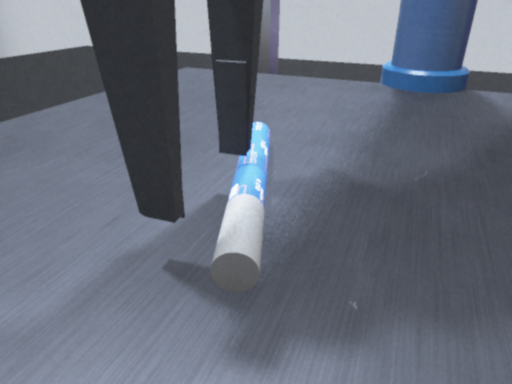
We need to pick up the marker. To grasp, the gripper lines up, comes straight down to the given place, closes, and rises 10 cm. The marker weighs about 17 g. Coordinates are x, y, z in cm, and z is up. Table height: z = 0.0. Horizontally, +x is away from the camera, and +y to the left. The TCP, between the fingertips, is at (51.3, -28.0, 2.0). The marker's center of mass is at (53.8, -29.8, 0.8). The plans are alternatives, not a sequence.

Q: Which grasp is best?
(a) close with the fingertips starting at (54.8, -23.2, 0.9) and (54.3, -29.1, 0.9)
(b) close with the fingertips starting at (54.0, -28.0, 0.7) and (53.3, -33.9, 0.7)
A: (b)
